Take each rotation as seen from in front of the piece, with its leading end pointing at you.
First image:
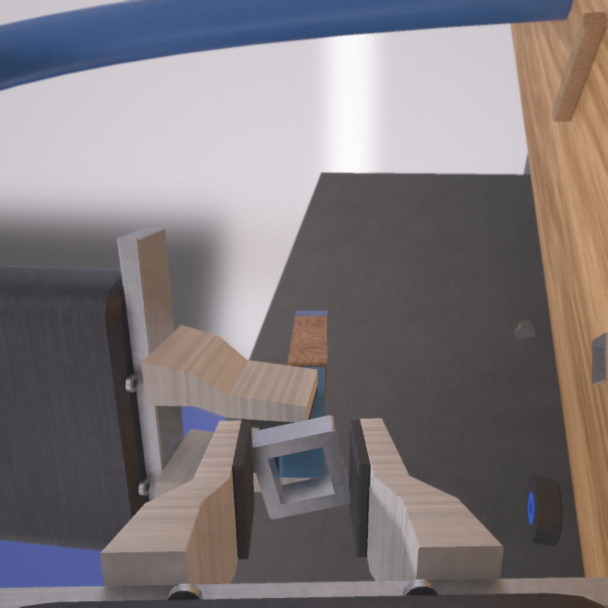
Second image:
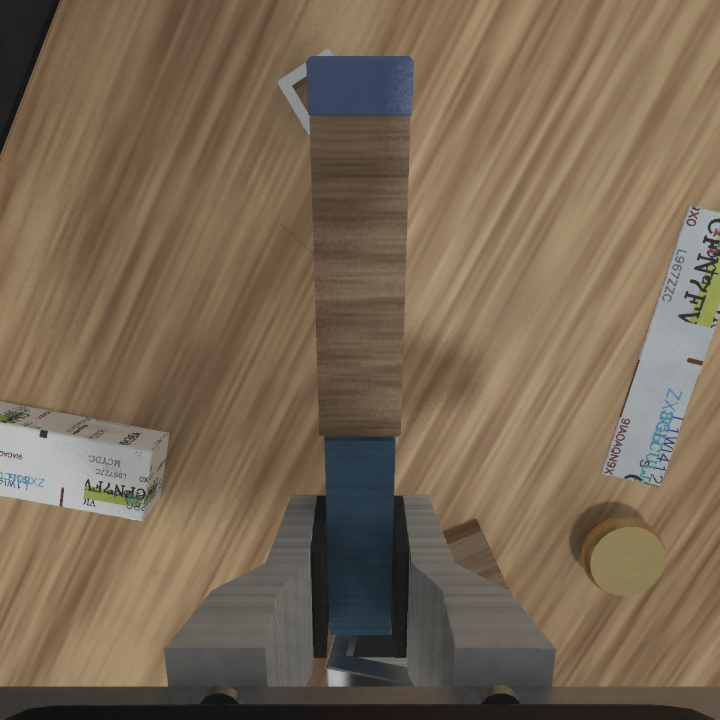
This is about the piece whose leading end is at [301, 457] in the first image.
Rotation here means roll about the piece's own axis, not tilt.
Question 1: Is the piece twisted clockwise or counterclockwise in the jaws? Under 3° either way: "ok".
Clockwise

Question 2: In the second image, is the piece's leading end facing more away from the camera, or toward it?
Toward

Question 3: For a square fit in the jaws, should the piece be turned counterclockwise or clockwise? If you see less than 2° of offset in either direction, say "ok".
Counterclockwise
